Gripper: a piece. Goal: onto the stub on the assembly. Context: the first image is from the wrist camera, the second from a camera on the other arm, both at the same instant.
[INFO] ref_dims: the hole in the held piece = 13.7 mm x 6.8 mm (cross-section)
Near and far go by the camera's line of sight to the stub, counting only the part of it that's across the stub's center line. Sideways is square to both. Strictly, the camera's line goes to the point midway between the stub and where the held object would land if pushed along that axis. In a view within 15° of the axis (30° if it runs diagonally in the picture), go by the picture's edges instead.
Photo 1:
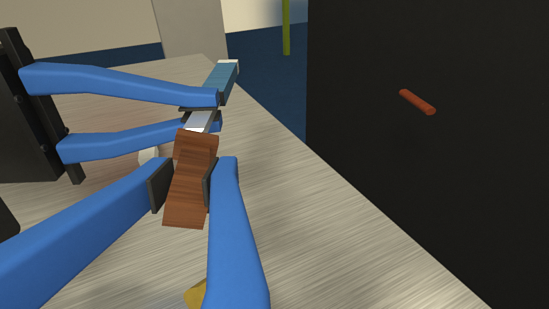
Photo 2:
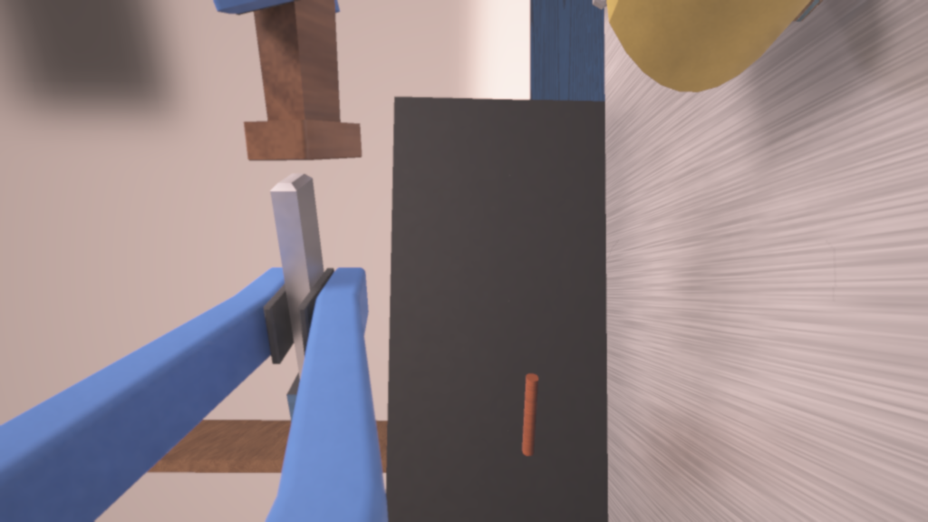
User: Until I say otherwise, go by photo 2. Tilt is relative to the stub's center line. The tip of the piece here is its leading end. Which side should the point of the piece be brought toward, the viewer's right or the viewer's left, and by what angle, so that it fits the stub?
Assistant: The viewer's right, 2.2°
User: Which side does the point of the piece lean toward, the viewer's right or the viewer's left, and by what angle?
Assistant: The viewer's left, 2.2°
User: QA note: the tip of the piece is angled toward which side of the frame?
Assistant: Left
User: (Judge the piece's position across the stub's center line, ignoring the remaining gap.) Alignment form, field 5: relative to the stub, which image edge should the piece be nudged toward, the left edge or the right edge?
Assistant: Left edge
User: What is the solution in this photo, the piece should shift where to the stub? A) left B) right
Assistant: A
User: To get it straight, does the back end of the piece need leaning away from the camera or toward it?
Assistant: Toward the camera
